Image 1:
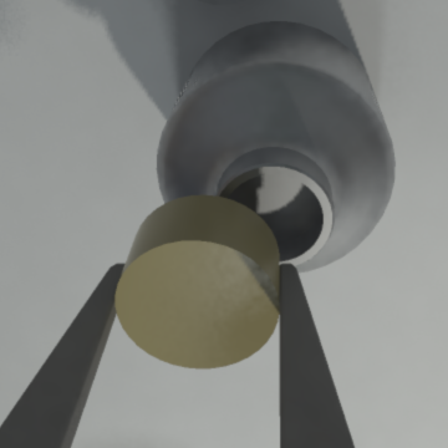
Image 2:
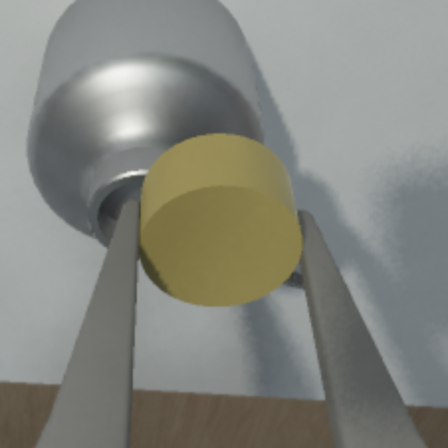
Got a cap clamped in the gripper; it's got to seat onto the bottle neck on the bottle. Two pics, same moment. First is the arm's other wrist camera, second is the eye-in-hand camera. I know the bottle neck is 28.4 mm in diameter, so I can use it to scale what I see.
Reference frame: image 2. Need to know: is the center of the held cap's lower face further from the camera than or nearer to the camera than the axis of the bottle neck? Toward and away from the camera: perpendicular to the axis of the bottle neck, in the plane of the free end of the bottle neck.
nearer
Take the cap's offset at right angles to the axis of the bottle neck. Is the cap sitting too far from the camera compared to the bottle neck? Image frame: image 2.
No
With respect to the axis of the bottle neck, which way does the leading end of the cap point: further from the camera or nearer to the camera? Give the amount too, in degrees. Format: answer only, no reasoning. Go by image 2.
further, 2 degrees
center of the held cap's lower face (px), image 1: [206, 257]
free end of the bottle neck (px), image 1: [273, 220]
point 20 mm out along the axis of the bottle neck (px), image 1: [270, 270]
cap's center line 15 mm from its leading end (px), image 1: [199, 298]
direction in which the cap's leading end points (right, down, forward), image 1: [0.00, -0.48, 0.88]
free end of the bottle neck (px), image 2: [145, 219]
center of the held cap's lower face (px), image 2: [215, 197]
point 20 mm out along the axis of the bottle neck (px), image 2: [145, 280]
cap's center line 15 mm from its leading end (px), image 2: [219, 240]
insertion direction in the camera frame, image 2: [0.01, -0.72, 0.70]
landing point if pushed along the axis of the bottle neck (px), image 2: [215, 191]
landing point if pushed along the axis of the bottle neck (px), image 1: [207, 253]
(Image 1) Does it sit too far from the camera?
Yes.
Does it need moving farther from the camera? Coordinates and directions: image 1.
No.
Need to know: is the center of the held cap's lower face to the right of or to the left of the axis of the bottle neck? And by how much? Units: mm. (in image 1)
left, 14.0 mm
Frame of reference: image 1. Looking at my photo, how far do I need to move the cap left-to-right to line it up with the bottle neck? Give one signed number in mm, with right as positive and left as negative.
+14.0 mm
